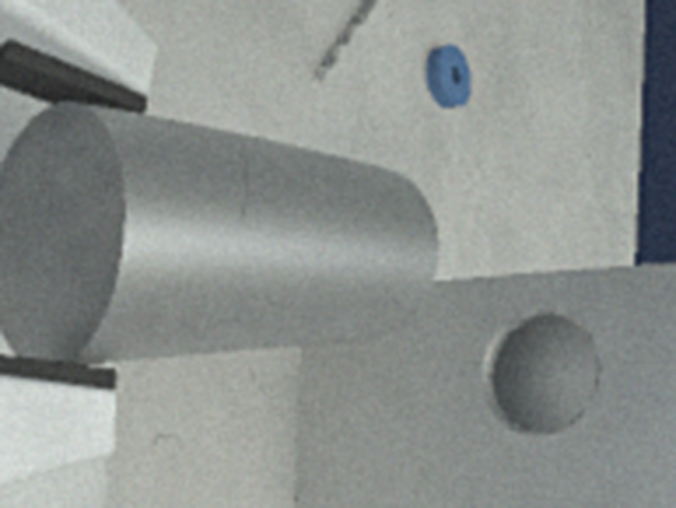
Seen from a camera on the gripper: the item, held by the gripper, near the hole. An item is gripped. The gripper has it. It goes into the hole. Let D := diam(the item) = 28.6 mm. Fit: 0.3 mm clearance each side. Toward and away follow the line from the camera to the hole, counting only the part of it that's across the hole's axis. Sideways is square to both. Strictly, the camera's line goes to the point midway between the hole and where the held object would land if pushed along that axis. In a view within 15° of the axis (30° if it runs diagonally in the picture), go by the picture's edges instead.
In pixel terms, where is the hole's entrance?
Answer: (538, 371)
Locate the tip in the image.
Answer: (362, 253)
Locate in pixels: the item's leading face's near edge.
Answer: (435, 276)
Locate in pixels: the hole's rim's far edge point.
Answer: (489, 352)
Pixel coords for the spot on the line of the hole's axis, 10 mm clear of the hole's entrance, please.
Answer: (521, 366)
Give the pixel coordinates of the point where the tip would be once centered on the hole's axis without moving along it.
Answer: (342, 311)
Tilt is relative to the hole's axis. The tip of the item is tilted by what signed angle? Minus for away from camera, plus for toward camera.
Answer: -5°
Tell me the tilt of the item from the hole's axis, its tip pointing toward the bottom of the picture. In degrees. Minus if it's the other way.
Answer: -10
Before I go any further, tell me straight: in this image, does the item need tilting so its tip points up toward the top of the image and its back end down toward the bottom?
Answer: No
